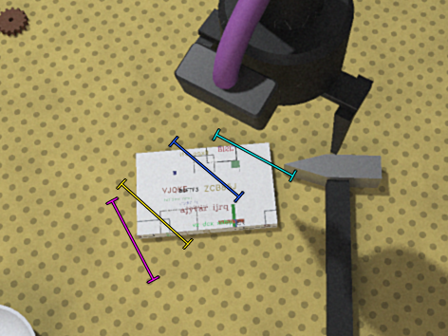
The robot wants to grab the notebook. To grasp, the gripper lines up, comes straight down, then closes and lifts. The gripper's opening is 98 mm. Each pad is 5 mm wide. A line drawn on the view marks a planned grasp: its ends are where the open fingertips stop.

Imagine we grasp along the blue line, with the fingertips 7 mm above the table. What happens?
A finger hits the notebook on the way in.
